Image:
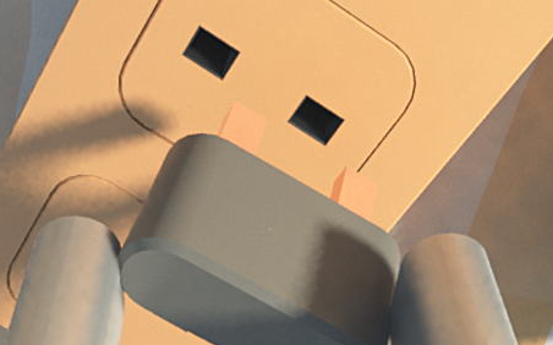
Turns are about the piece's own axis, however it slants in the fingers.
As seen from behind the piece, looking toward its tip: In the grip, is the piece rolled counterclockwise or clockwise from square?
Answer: clockwise

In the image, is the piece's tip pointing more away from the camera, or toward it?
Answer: away
